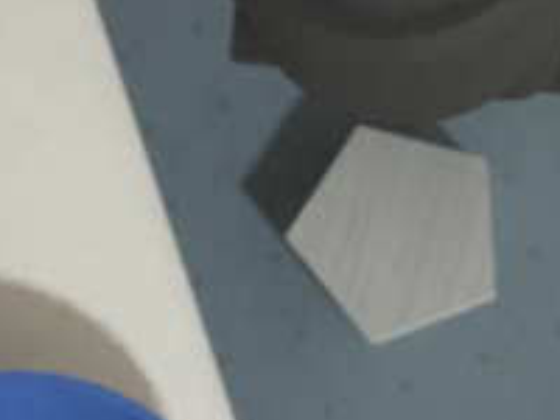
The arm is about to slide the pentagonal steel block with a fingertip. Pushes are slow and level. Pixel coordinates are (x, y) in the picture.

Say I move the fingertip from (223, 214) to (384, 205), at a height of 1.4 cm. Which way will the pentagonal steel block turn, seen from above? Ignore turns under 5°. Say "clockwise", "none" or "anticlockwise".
clockwise
